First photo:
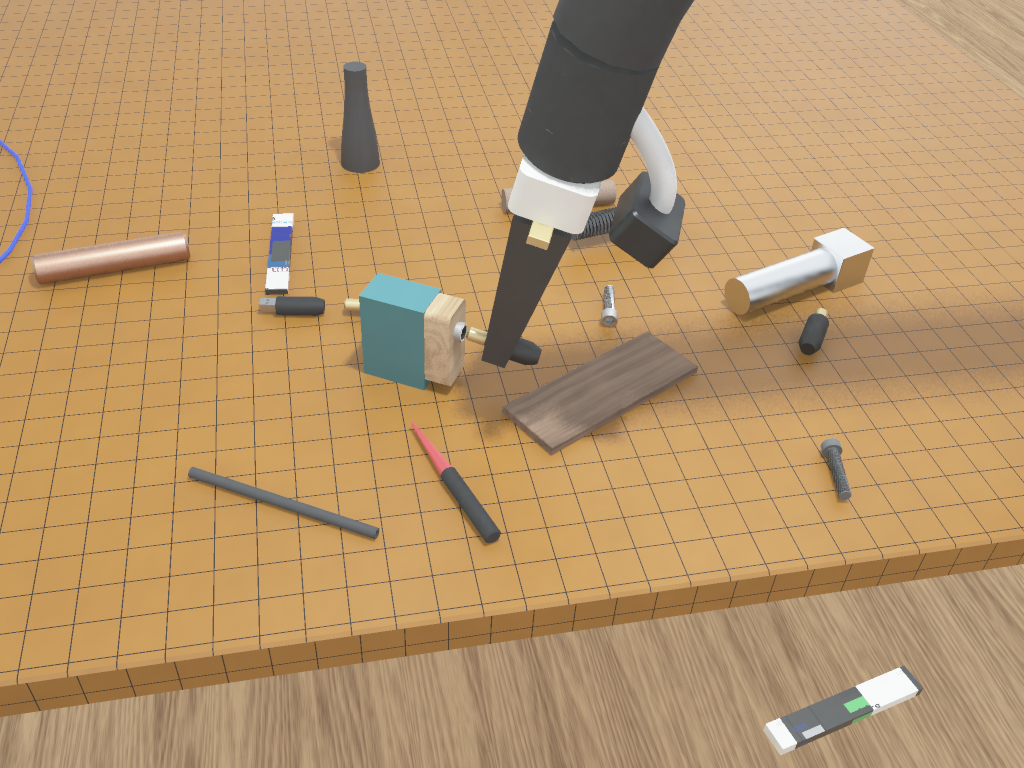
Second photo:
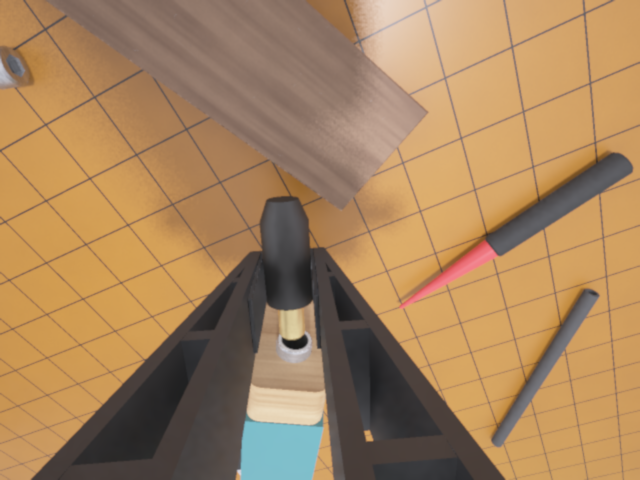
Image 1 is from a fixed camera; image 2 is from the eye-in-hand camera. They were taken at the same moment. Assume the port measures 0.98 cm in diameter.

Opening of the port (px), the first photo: (463, 332)
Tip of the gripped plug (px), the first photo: (467, 332)
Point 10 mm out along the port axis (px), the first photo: (478, 336)
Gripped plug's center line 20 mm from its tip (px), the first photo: (496, 342)
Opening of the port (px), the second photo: (294, 339)
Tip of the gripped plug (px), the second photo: (292, 335)
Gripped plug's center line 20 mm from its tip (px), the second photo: (288, 283)
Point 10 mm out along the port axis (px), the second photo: (297, 318)
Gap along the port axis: 2.0 mm
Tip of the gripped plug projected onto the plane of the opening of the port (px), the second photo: (292, 339)
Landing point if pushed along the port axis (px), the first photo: (464, 332)

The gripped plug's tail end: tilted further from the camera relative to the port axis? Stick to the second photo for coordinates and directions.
Yes

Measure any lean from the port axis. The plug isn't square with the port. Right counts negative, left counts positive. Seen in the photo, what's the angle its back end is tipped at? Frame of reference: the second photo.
10°

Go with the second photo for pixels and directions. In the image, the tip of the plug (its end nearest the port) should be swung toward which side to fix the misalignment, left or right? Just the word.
left

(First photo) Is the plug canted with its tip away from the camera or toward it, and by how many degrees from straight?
Tip toward the camera, 16°
